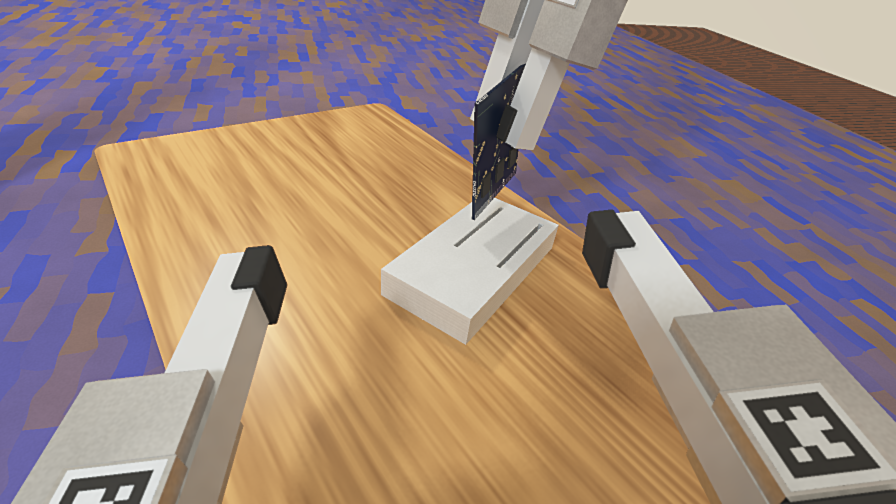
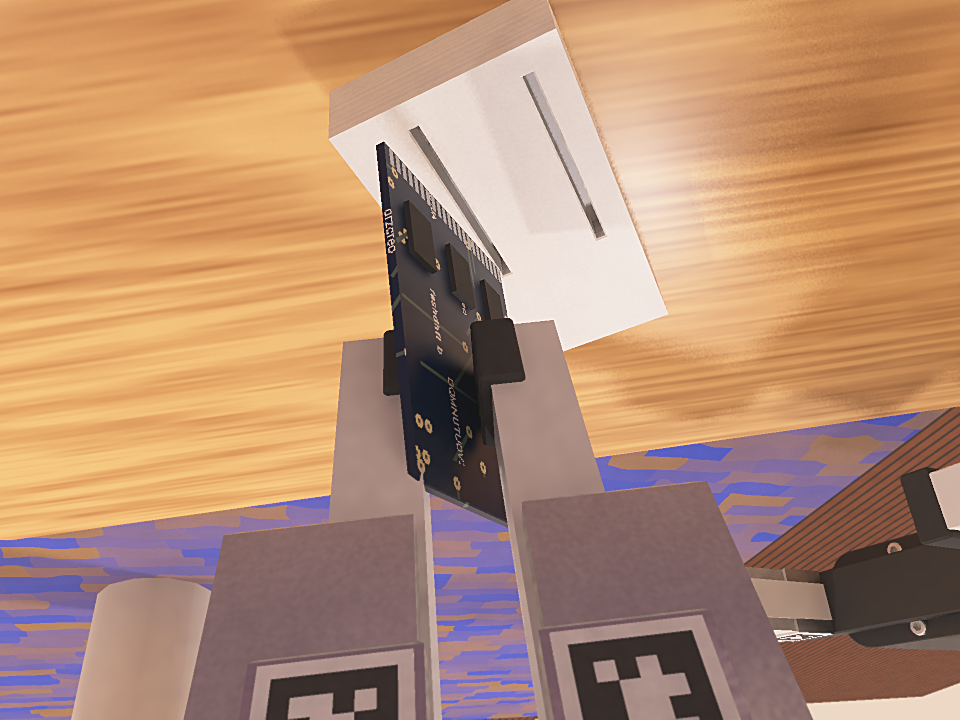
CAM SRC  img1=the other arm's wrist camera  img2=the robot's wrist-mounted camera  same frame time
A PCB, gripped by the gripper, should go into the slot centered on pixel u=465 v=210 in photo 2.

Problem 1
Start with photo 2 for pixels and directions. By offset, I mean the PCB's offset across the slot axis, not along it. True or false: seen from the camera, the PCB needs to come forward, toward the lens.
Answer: False

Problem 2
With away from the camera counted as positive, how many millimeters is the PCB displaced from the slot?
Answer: -10.5 mm

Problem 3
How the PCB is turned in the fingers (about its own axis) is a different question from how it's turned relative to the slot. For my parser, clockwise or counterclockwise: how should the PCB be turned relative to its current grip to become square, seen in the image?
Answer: clockwise

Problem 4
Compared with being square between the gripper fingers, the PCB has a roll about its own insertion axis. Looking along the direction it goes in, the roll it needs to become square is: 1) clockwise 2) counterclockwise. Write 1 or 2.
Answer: 1

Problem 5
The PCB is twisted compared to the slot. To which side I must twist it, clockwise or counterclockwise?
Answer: Clockwise

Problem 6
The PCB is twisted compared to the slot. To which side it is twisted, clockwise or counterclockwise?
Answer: Counterclockwise

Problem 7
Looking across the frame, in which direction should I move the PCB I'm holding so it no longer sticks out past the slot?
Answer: To the right.

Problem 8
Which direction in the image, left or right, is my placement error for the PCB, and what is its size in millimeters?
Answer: Left, 4.1 mm

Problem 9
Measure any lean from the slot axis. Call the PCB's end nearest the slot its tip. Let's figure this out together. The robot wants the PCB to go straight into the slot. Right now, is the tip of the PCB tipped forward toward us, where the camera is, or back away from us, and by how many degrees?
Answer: Forward toward us, 9 degrees.
